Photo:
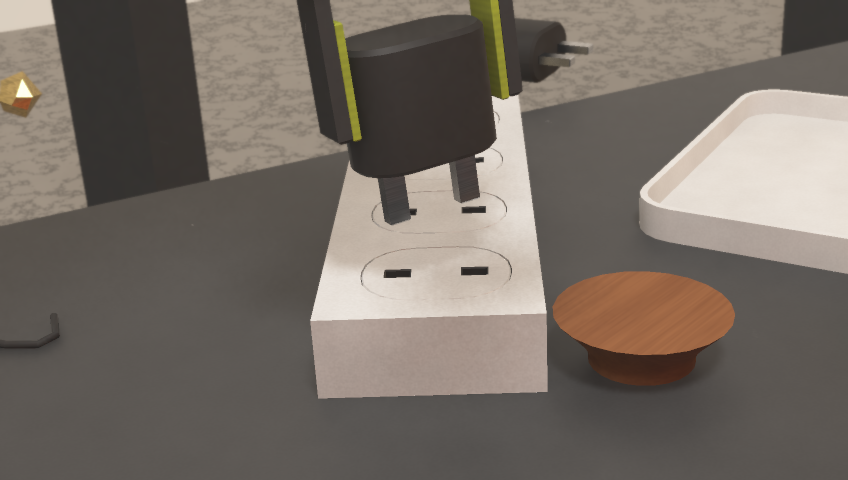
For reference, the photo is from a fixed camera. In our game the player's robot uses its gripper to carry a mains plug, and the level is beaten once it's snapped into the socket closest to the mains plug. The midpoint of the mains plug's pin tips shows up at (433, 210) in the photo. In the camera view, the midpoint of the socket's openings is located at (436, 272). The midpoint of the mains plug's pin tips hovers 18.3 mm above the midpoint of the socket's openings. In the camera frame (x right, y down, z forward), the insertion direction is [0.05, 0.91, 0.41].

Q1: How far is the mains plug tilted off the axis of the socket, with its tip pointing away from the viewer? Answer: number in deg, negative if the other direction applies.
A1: -2
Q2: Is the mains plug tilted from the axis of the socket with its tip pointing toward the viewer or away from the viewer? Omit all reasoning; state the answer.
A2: Toward
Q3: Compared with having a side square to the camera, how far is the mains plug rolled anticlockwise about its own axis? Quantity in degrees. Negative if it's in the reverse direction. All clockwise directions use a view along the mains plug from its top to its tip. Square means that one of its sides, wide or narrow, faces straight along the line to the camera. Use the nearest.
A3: 24
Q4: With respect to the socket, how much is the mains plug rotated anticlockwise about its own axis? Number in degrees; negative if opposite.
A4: 29
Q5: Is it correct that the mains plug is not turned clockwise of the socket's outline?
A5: Yes
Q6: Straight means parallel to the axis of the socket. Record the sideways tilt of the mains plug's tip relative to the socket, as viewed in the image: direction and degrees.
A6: Right, 5°
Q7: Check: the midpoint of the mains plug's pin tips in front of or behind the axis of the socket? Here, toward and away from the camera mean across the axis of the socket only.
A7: Behind
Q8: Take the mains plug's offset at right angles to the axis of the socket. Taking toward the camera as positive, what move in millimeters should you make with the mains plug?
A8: 2 mm
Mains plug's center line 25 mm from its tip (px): (420, 125)
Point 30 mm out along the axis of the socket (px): (430, 173)
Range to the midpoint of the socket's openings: 35.0 cm
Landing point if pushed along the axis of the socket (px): (436, 269)
